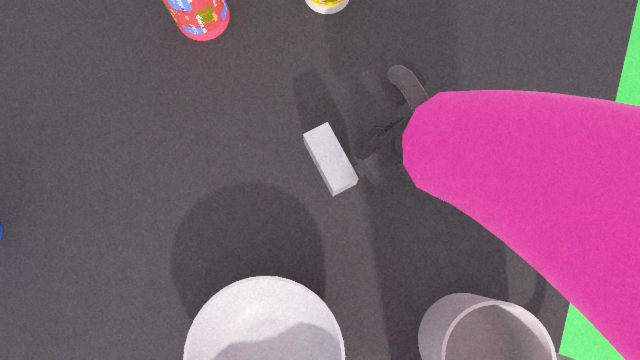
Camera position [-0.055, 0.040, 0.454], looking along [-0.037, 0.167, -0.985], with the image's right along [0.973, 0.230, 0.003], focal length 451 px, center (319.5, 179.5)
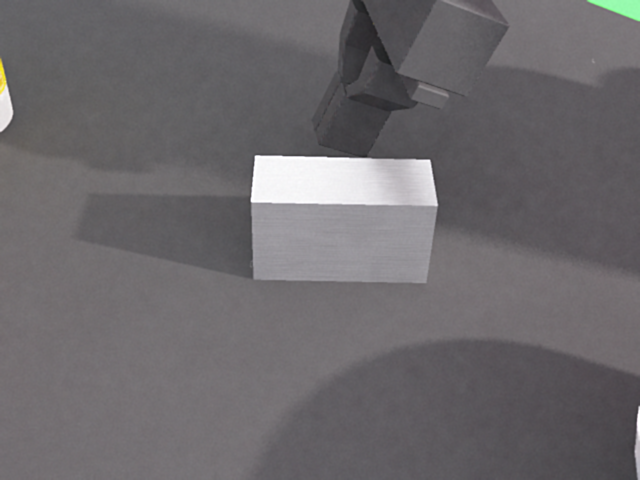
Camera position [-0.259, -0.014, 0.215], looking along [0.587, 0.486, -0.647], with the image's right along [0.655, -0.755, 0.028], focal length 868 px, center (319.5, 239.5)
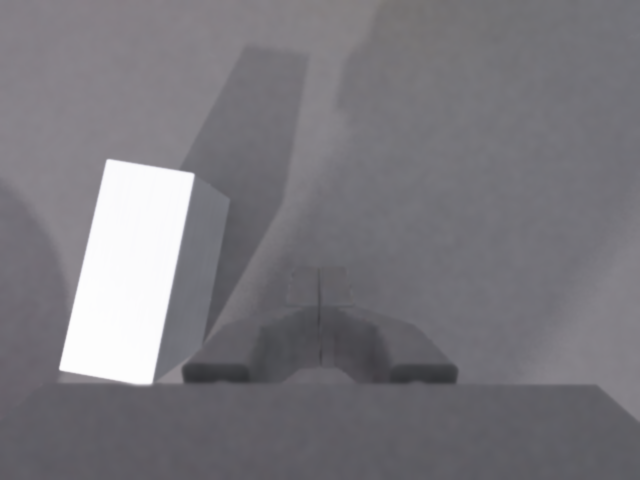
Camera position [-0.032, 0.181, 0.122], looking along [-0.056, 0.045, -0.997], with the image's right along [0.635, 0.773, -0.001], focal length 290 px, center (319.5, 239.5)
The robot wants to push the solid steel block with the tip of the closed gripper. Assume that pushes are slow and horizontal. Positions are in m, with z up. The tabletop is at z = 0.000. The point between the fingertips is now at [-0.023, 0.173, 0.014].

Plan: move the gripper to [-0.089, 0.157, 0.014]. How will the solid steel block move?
It slides, and turns counterclockwise by about 30° (seen from above).
